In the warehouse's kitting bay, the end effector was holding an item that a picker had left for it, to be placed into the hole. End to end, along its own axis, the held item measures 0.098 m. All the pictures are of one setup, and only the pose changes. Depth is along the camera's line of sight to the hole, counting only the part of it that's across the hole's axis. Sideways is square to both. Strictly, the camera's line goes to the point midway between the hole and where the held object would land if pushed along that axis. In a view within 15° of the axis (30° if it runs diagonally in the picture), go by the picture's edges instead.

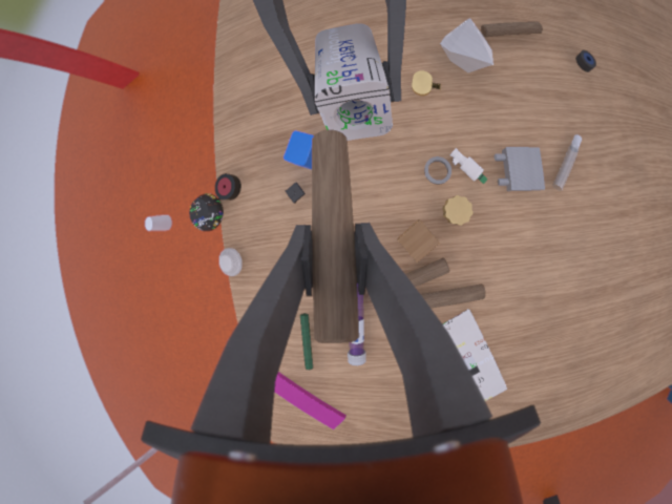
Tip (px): x=329, y=139

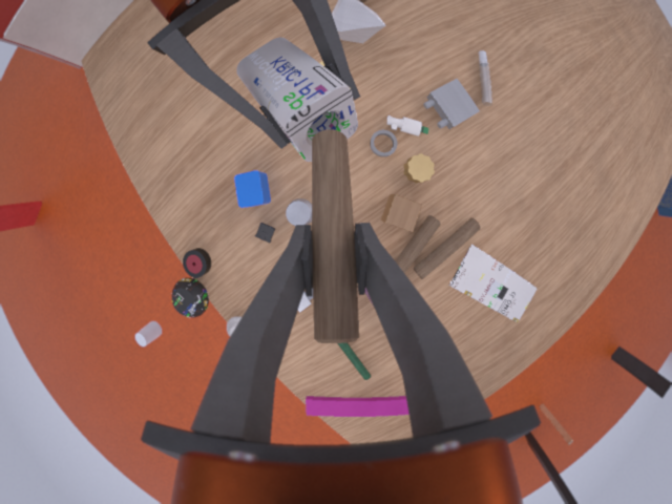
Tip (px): x=329, y=139

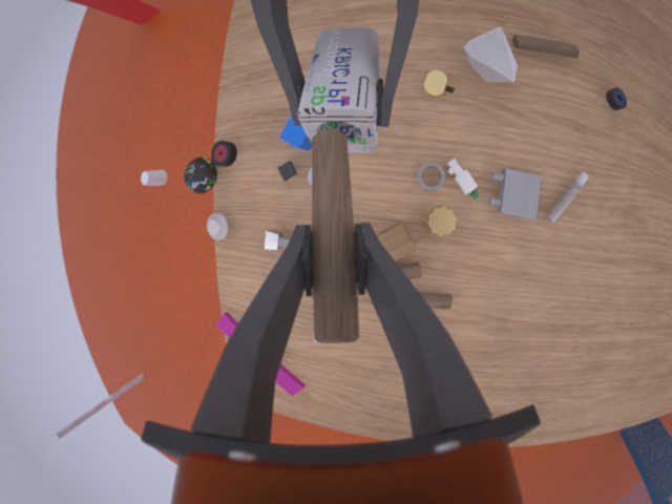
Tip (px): x=329, y=139

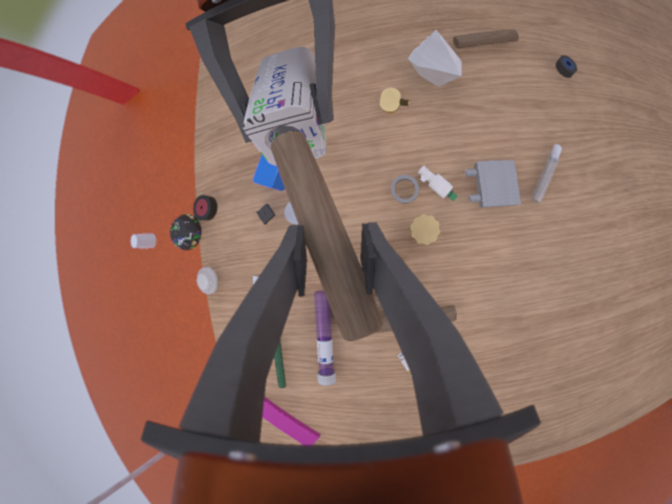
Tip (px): x=287, y=141

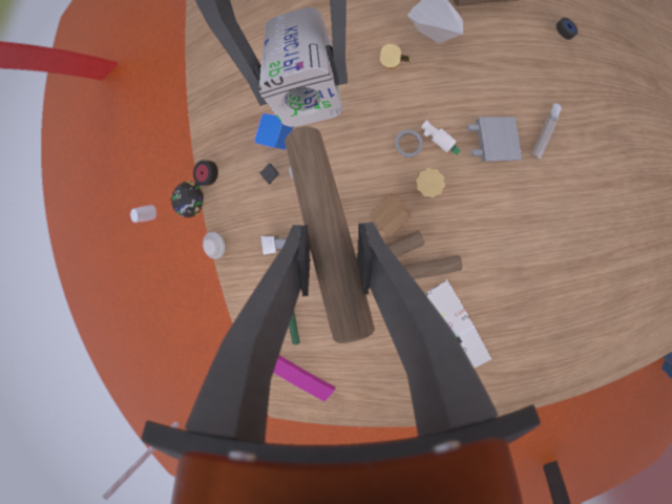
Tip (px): x=302, y=135

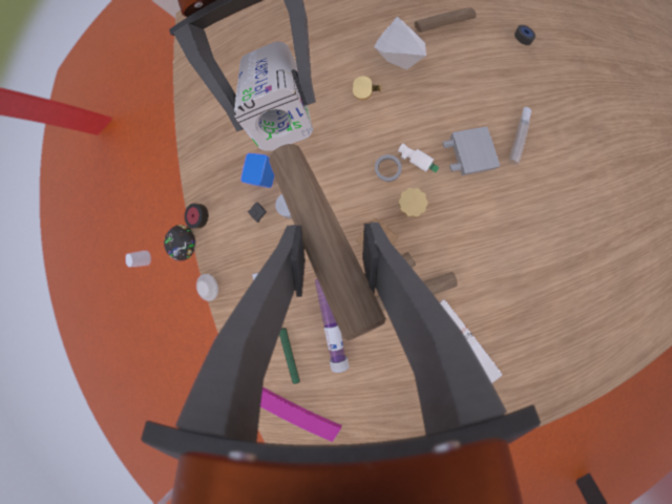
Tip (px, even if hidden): x=284, y=155

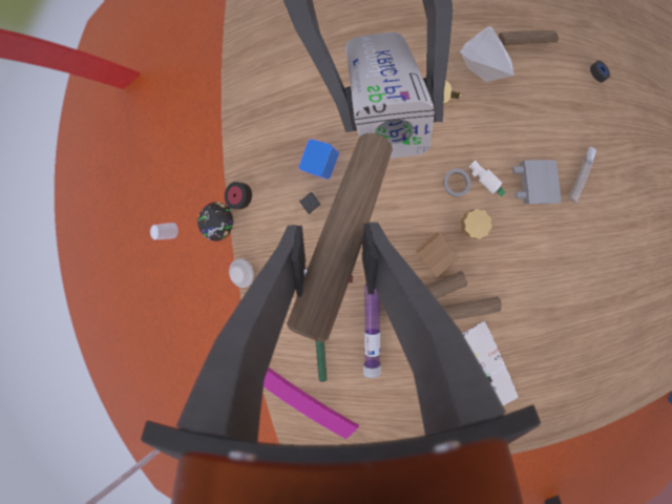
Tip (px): x=375, y=143
